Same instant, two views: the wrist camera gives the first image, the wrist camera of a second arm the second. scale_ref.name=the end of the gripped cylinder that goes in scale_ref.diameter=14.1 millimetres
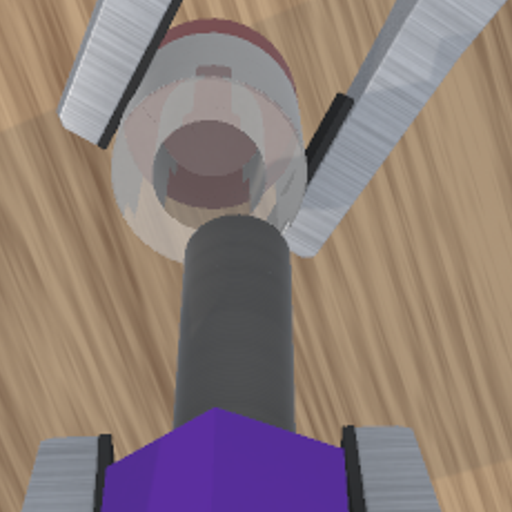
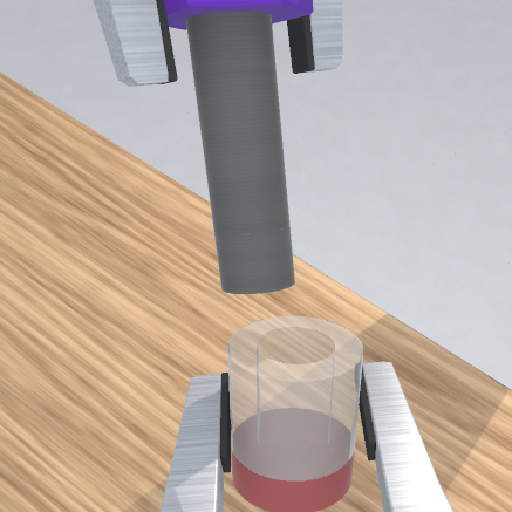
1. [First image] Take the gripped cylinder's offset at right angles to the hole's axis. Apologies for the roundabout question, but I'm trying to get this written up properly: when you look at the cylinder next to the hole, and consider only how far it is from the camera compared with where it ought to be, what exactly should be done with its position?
Move it closer to the camera
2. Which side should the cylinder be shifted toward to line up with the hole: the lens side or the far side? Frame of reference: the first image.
the lens side
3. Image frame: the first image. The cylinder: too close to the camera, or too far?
Too far
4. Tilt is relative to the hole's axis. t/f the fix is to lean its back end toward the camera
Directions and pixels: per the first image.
true
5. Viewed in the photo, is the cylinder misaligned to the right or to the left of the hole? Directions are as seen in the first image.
Right
